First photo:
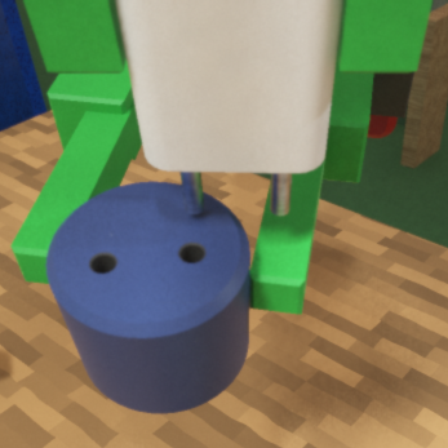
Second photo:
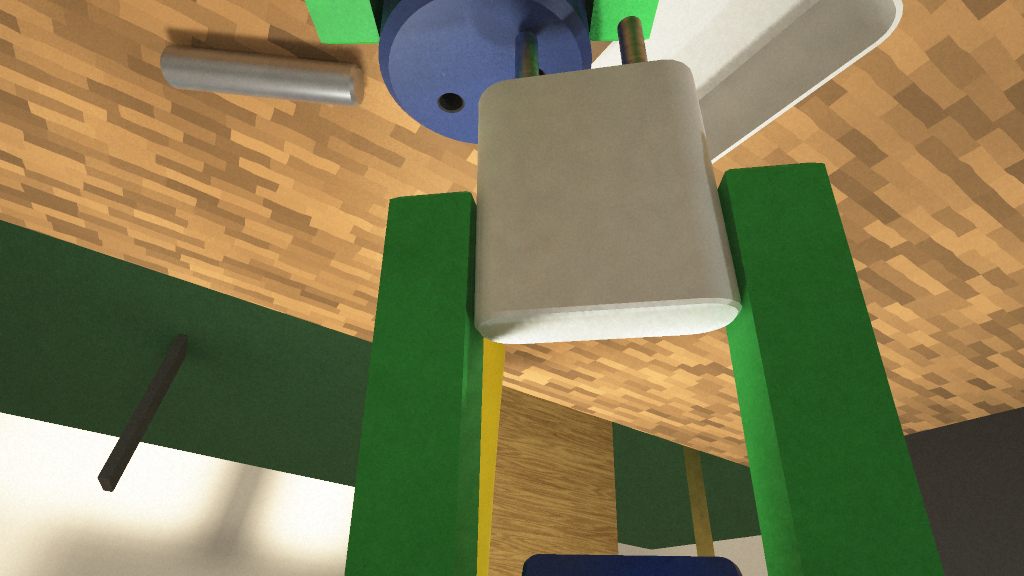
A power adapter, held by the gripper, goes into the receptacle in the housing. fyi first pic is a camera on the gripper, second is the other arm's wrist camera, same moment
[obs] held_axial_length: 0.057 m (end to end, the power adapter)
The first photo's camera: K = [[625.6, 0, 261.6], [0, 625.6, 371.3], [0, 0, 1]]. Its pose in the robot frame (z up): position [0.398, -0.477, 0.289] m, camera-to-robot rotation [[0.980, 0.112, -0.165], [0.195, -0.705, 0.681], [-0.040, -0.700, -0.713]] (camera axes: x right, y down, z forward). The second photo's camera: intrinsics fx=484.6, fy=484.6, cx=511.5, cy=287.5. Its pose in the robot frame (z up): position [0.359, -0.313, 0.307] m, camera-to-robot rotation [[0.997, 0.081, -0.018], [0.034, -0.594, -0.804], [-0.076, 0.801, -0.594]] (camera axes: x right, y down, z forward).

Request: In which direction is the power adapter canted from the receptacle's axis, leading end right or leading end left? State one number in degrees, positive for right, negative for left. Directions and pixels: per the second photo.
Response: +1
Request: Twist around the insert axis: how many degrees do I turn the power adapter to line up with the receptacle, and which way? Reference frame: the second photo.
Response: 11°, counterclockwise
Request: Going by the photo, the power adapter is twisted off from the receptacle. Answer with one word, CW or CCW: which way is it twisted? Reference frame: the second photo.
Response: CW
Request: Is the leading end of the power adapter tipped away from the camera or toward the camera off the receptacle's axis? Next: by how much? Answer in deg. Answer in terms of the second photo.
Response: 0 degrees
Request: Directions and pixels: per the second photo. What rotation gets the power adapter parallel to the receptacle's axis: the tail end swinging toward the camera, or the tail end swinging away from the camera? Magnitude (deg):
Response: 0 degrees
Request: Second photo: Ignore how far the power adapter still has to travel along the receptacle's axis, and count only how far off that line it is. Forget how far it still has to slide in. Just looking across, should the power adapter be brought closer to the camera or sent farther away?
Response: farther away
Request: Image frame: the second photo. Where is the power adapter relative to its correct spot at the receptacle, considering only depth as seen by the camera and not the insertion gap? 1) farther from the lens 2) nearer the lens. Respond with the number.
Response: 2
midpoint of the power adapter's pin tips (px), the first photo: (237, 209)
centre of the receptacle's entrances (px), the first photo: (148, 257)
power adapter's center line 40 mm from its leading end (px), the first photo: (231, 35)
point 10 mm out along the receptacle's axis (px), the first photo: (141, 224)
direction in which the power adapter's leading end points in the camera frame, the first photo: [-0.01, 0.51, 0.86]
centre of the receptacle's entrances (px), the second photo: (490, 91)
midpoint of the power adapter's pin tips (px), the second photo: (576, 32)
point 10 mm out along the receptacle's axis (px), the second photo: (491, 127)
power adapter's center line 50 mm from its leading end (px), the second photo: (598, 277)
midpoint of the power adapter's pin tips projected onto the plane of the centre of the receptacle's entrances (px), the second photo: (575, 25)
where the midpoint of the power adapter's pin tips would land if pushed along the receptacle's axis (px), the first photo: (237, 215)
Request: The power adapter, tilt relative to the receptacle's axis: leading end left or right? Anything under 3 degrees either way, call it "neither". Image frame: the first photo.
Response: neither
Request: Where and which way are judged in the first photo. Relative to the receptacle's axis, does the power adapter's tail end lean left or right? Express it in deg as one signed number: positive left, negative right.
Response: +1
